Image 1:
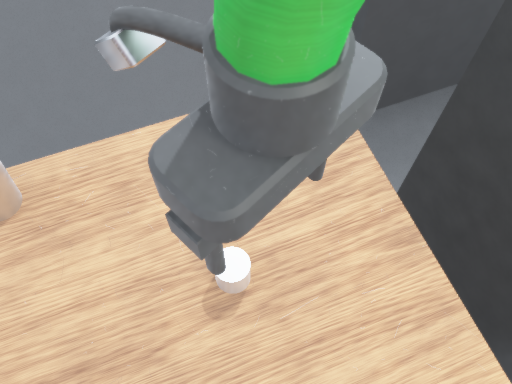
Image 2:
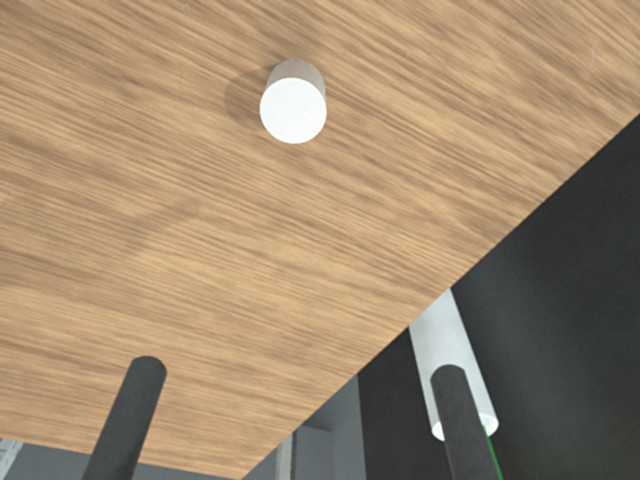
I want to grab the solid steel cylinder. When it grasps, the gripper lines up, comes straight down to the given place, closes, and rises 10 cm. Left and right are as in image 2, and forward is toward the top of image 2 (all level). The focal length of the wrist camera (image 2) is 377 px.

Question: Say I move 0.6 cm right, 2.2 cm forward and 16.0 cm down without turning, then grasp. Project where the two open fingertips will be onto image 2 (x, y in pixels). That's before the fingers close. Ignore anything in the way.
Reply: (245, 119) and (389, 126)

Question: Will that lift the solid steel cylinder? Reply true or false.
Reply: false
